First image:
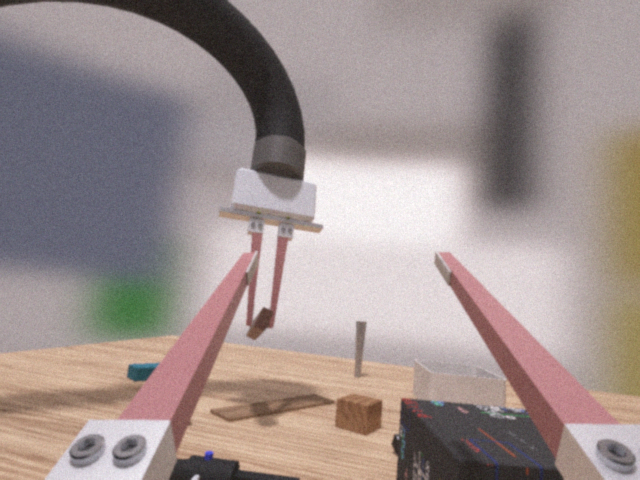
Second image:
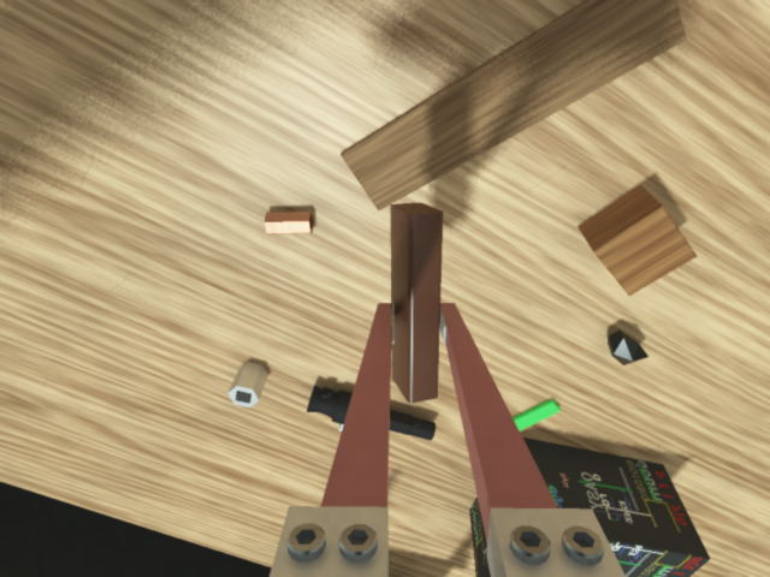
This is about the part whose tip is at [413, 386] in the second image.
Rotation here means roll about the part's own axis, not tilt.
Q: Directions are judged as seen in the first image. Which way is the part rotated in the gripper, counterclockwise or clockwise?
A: Clockwise
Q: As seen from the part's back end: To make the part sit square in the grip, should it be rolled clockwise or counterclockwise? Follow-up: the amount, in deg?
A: 19 degrees clockwise
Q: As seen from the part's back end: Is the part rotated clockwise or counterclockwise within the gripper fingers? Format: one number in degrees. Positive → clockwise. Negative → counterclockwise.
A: -19
